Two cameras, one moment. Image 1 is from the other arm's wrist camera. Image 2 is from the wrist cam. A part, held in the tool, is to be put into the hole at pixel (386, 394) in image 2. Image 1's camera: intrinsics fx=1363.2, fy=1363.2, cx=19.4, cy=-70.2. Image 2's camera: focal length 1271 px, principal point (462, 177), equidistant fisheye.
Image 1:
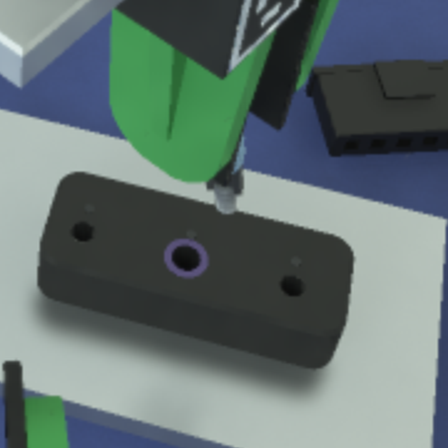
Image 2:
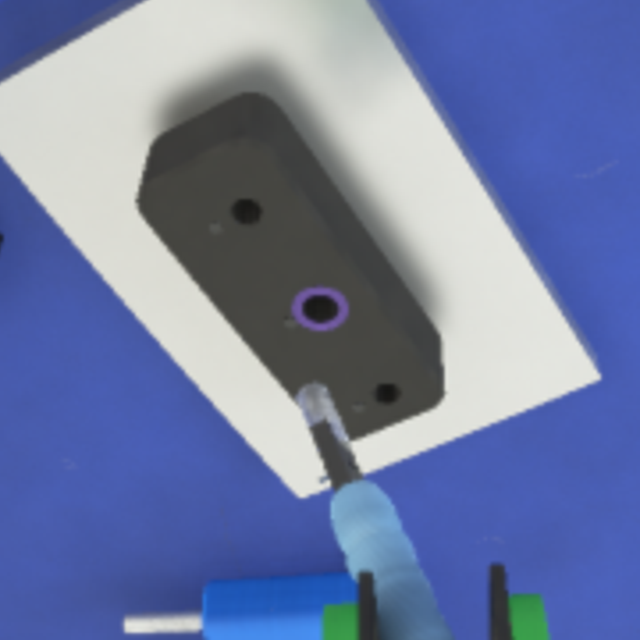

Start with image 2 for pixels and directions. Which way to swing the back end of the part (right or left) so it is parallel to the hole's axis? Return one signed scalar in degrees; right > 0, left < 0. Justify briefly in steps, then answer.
Tip at (311, 394)
30 mm back along its center line: (380, 558)
If it were straight, that would be at (305, 568)
The difference has a component of 75.4 px right
At about 8.48 px/mm, that's 75.4 / 8.48 = 8.9 mm
Its back end leans asin(8.9 / 30) = 17° that way, so its tip points left
Answer: -17
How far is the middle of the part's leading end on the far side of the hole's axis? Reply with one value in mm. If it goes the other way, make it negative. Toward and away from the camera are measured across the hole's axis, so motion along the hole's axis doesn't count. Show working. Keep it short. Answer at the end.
Image 2: tip at (311, 394), hole at (386, 394)
Image 1: tip at (227, 202), hole at (82, 231)
Let g be the gap along the axis, d the offset away from image 2's camera, and s the offset to the right in image 2
s ≈ -11.0 mm
In image 2 it looks -0.1 mm out along the axis: 0.69 g + 0.72 d + 0.03 s = -0.1
In image 1 it looks 25.2 mm across the axis (right is positive): -0.78 d - 0.62 s = 25.2
Solving: g = 24.9 mm, d = -23.6 mm
Answer: -23.6
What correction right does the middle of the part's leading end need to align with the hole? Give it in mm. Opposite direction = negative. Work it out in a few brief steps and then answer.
Tip at (311, 394), hole at (386, 394)
Gap along the axis ≈ 24.7 mm
Pushed straight in, it lands at (316, 280)
Its miss has a component of 71.0 px left
Scale that way ≈ 6.43 px/mm
Offset = 71.0 / 6.43 = 11.0 mm
Answer: 11.0
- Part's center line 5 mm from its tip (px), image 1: (226, 192)
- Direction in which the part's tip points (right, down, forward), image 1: [0.17, 0.53, 0.83]
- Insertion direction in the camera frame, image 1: [-0.04, 0.71, 0.71]
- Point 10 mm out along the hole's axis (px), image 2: (387, 438)
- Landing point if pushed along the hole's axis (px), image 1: (209, 275)
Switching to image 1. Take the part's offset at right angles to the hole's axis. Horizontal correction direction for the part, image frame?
left
